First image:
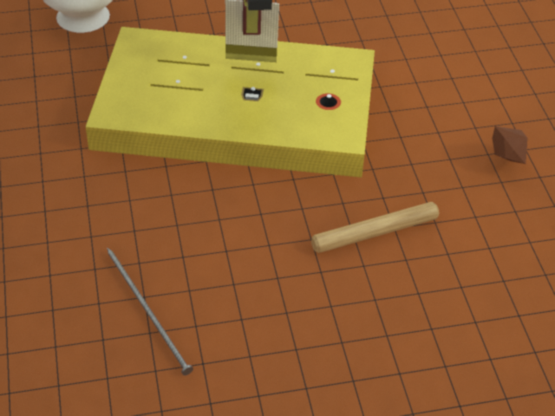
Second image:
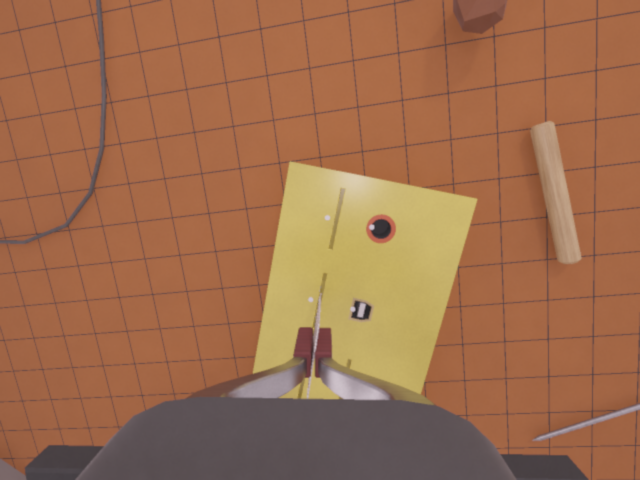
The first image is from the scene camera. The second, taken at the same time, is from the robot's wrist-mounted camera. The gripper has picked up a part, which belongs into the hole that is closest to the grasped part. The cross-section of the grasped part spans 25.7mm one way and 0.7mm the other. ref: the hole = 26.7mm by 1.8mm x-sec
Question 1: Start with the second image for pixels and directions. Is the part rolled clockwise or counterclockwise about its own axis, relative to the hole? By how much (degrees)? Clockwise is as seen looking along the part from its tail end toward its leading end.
Counterclockwise, 3°
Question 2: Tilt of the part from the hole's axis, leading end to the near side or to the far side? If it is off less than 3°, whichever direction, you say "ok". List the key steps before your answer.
If it were straight, the part would be seen about 24° from end-on
It's seen about 23° from end-on
Its tail end leans 24 - 23 = 1° to the near side, so its leading end points to the far side
So: ok
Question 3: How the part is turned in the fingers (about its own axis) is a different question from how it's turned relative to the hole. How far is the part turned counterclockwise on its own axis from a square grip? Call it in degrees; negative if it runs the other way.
-8
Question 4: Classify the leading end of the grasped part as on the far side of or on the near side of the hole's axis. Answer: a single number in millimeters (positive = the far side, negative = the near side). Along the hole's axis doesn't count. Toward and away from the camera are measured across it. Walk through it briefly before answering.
The second image: leading end at (317, 313), hole at (319, 301)
The first image: leading end at (250, 60), hole at (257, 69)
Let g be the gap along the axis, d the offset away from the second image's camera, and s the offset to the right in the second image
s ≈ 0.4 mm
In the second image it looks 5.1 mm out along the axis: 0.38 g + 0.93 d = 5.1
In the first image it looks 4.6 mm out along the axis: 0.77 g + 0.12 d - 0.62 s = 4.6
Solving: g = 5.8 mm, d = 3.1 mm
So: 3.1
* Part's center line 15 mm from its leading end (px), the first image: (251, 37)
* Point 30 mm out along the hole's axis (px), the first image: (257, 21)
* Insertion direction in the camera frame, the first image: [-0.02, 0.69, 0.73]
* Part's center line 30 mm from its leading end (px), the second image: (314, 348)
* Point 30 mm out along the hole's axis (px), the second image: (310, 332)
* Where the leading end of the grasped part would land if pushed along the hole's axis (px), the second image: (318, 307)
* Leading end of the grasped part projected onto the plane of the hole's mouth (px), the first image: (250, 69)
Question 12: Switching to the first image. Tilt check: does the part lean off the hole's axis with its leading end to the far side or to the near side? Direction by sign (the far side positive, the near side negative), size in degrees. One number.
5
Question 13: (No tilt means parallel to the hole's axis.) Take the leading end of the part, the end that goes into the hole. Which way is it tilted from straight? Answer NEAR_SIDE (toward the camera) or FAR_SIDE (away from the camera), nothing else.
FAR_SIDE
